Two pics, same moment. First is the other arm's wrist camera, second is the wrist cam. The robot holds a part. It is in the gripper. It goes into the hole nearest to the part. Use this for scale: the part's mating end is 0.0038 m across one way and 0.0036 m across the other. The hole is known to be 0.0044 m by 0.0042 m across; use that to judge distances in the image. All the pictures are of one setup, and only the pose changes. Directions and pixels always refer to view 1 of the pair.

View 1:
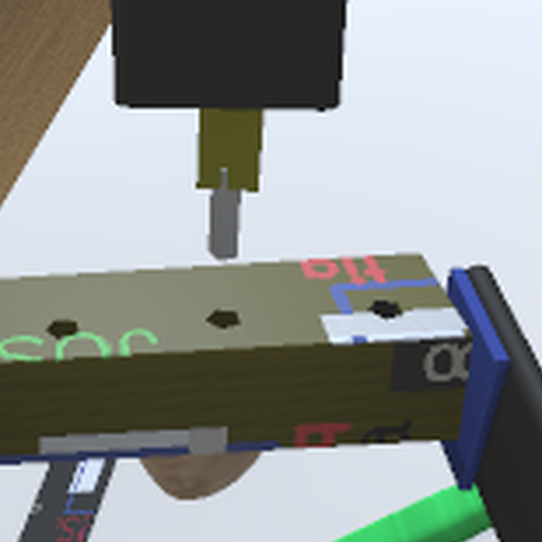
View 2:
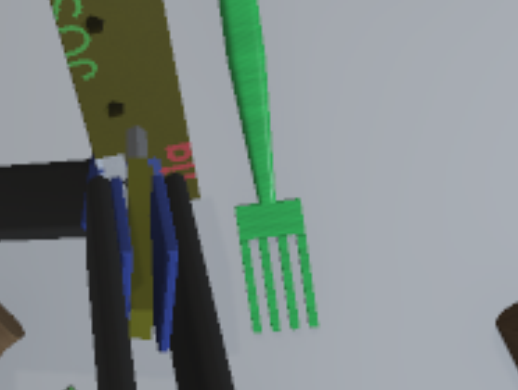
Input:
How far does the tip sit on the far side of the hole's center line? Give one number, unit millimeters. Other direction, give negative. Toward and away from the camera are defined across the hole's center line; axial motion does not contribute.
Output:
3.4

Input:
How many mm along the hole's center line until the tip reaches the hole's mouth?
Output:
7.7 mm

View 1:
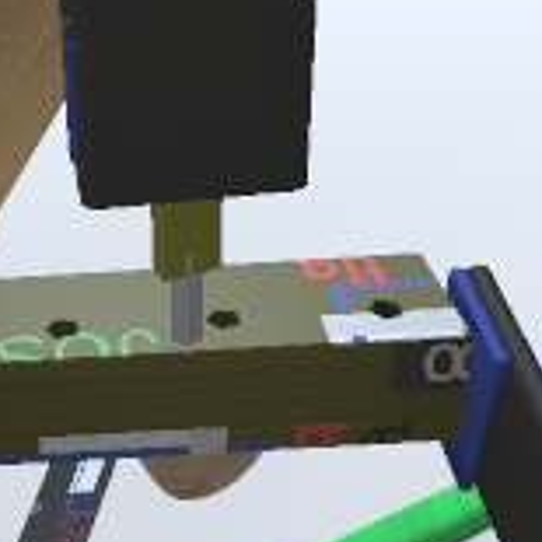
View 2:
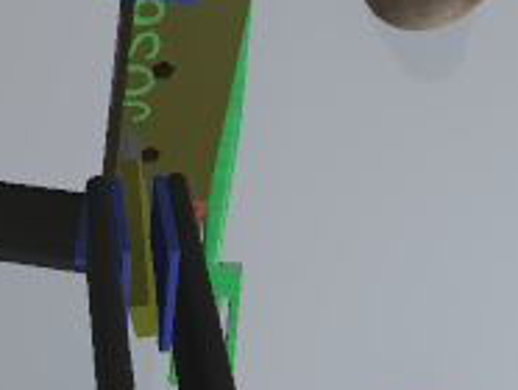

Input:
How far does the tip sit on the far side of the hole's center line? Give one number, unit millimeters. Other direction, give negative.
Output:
-5.1

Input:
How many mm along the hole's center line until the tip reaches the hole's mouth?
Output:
0.7 mm

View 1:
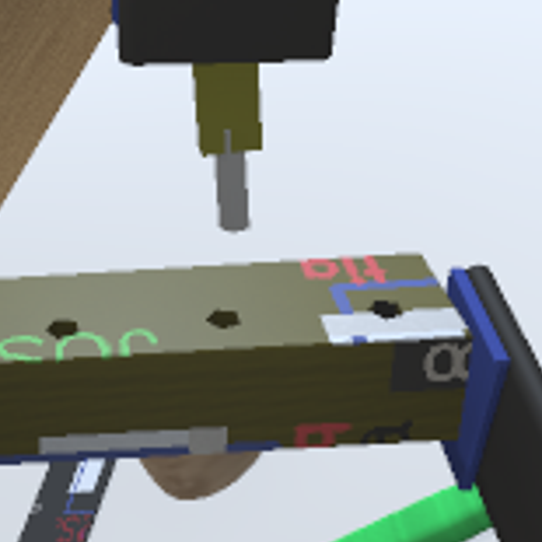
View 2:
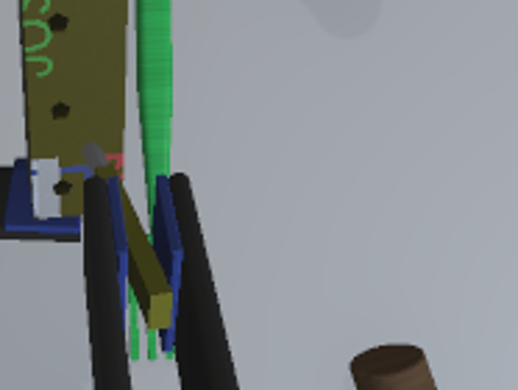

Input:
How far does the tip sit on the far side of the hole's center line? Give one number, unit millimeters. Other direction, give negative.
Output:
4.9

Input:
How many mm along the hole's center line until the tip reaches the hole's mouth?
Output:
10.5 mm

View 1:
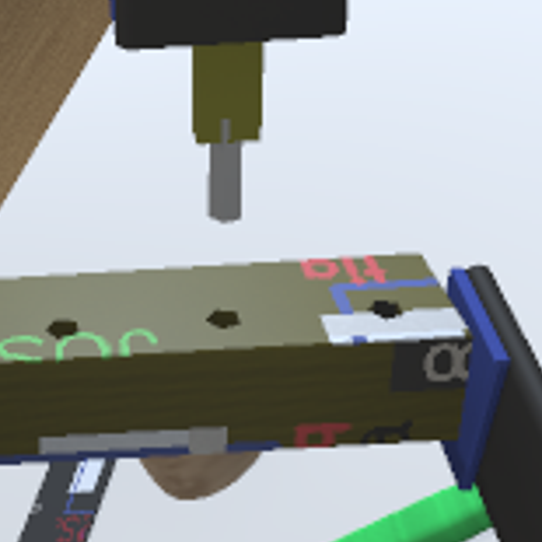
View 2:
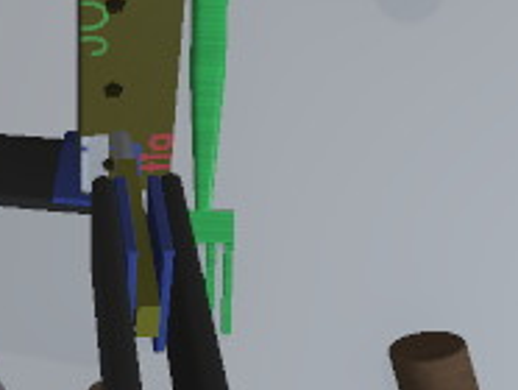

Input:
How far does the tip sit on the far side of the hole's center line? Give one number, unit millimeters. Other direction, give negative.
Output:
0.0

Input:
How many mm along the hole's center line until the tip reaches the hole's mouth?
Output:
14.7 mm

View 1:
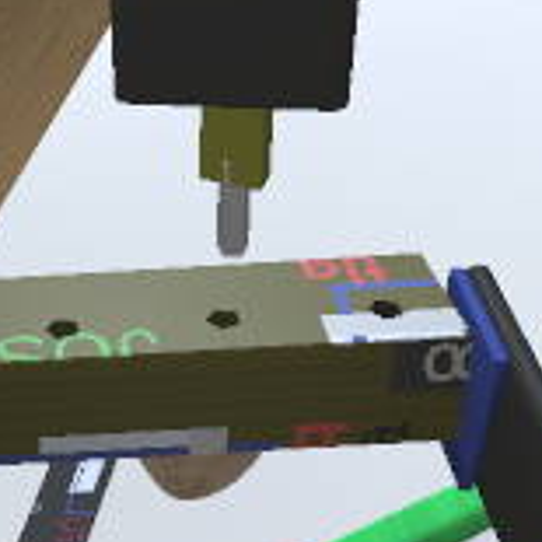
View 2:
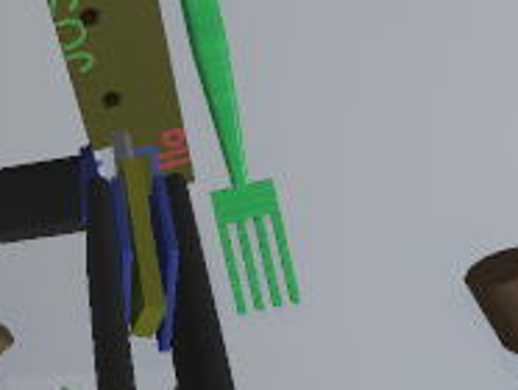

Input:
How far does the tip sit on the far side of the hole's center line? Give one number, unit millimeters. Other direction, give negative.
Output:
-0.6

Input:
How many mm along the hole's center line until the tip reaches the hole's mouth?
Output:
10.5 mm
